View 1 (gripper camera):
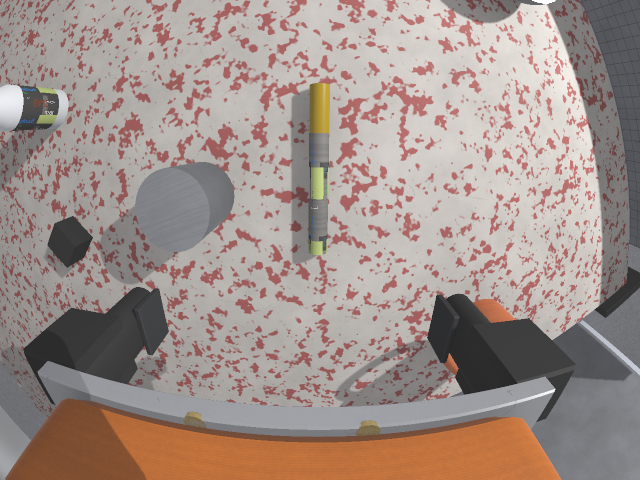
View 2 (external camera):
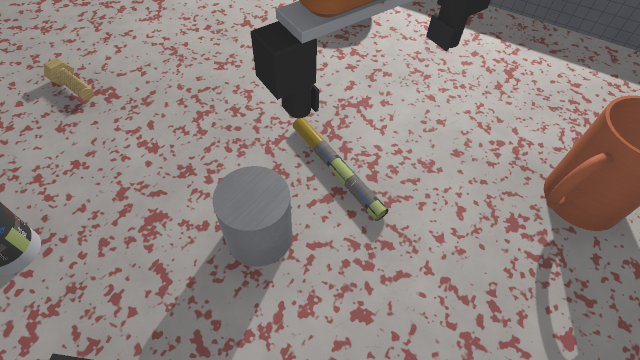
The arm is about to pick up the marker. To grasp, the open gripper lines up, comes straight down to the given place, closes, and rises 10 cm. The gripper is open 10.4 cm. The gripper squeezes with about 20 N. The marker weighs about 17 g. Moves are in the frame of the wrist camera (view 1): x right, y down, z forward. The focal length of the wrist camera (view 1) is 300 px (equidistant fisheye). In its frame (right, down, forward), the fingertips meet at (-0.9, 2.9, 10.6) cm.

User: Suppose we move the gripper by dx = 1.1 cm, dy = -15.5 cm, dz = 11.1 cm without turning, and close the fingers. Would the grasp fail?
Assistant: No
